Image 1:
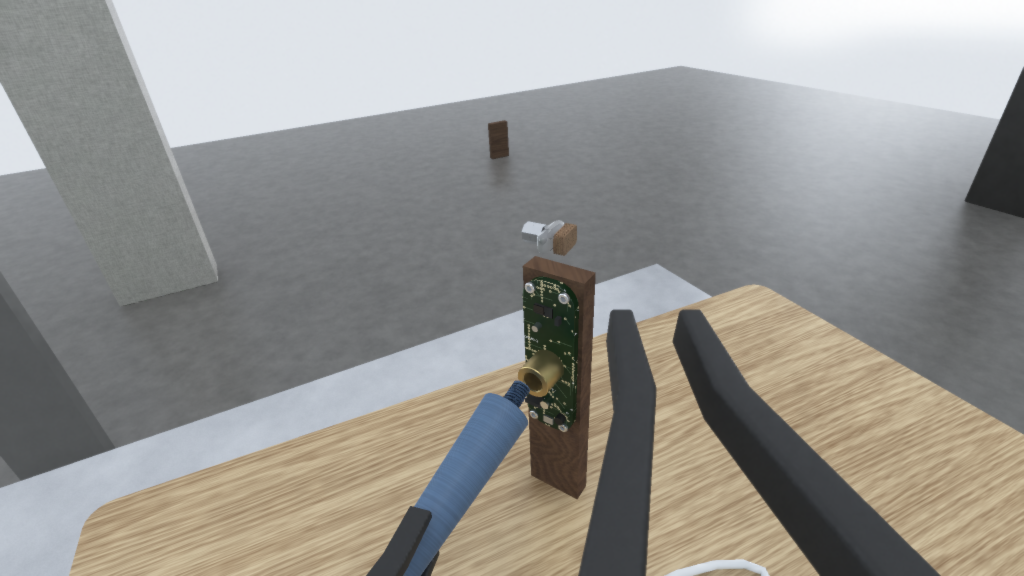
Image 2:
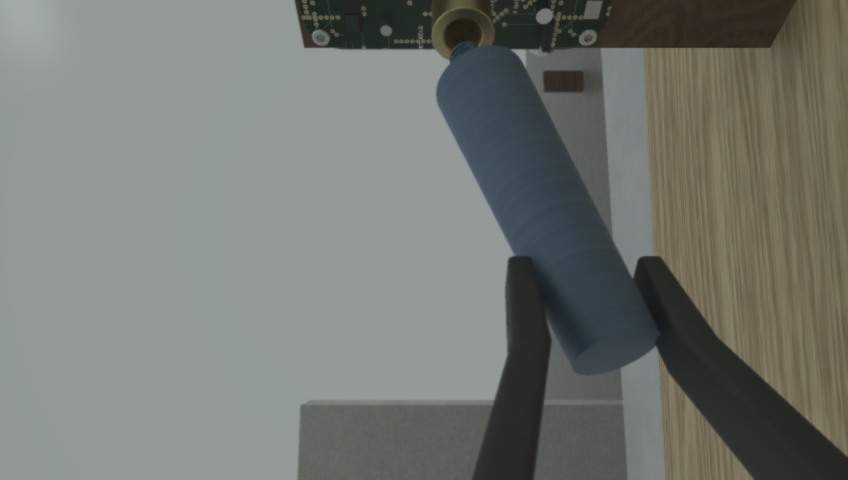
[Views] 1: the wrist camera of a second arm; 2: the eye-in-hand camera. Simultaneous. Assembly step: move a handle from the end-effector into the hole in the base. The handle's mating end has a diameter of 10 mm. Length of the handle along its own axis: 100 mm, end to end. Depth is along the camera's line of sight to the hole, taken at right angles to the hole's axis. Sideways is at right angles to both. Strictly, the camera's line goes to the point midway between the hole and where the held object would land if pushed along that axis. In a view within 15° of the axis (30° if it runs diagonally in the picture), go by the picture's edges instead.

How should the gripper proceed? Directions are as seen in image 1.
Swing the handle's tail end 8° left and 12° towards the camera, pivoting on its tip. Shift the handle 2.5 mm right and 2.1 mm towards the camera. Then push it straight in.
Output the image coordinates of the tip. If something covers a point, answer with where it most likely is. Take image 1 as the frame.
[522, 386]
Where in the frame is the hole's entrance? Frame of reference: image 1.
[532, 382]
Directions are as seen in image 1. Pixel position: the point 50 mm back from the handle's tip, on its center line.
[467, 468]
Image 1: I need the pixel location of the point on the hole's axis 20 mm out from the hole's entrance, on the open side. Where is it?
[510, 406]
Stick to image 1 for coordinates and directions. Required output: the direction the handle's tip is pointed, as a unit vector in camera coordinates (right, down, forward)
[0.52, -0.65, 0.55]
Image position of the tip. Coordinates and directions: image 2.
[464, 55]
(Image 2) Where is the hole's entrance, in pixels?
[463, 36]
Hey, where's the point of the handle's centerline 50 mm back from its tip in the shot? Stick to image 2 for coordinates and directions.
[523, 170]
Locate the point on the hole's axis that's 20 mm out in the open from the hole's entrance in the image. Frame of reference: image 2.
[465, 77]
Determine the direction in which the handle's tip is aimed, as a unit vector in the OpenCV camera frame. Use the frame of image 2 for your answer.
[-0.24, -0.75, 0.61]
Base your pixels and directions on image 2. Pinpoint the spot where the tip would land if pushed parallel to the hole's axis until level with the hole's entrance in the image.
[464, 46]
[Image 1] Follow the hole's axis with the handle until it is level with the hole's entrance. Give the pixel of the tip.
[527, 380]
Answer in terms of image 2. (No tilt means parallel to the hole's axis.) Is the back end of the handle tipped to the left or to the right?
right
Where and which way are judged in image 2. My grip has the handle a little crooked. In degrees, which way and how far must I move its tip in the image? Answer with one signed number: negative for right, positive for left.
-14°
